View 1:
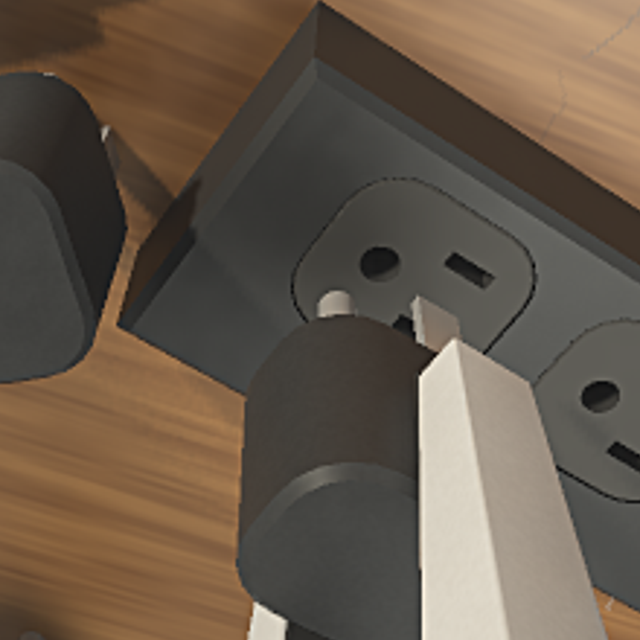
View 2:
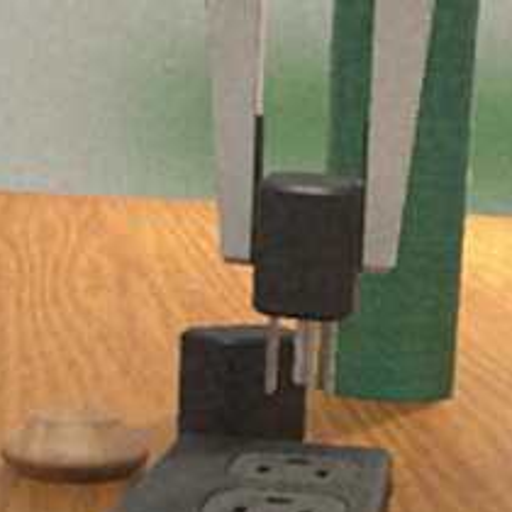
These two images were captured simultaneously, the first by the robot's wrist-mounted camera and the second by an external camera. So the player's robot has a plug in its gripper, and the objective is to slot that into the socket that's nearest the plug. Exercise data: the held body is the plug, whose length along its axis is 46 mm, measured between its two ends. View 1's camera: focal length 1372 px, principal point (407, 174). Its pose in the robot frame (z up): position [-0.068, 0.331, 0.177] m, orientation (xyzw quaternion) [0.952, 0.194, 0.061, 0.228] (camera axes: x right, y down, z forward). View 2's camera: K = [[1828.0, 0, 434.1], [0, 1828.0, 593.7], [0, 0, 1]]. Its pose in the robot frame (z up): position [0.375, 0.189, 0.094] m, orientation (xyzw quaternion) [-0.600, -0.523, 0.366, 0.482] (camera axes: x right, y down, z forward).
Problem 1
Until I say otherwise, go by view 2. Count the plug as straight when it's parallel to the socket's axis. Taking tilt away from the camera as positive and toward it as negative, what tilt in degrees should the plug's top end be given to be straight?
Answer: +3°
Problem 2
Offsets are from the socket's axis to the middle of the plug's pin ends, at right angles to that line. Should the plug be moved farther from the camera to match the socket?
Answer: No
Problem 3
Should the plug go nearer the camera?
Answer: Yes
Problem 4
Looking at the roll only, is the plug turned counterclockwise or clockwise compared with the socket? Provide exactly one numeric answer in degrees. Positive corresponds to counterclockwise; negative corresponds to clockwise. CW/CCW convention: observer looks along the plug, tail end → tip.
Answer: 0
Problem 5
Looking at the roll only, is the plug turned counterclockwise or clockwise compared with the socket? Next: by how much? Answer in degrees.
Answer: 0 deg
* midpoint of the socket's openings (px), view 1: (413, 284)
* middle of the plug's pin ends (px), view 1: (374, 325)
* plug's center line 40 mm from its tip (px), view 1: (393, 541)
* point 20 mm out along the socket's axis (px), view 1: (418, 366)
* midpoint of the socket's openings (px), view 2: (295, 467)
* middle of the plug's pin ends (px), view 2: (301, 389)
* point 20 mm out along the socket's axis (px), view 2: (299, 377)
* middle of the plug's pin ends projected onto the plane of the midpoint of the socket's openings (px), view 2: (297, 460)
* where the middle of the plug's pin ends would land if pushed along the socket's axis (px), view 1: (373, 261)
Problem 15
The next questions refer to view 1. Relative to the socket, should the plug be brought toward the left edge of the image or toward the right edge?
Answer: It should be brought toward the right edge.
